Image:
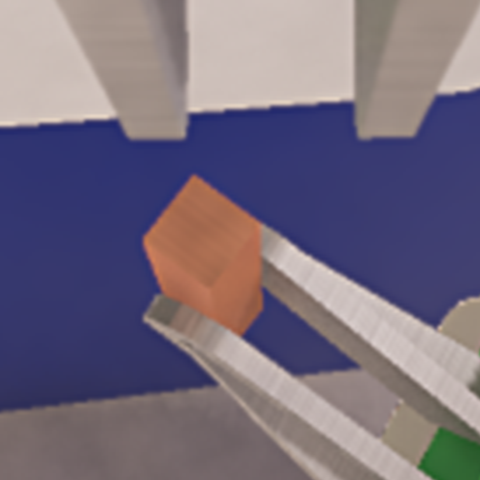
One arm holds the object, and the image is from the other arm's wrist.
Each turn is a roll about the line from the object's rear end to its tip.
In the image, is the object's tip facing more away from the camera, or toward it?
toward
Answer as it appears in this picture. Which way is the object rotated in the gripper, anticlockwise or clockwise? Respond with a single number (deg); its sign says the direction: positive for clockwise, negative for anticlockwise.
7
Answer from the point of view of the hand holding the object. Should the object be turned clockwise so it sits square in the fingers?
yes
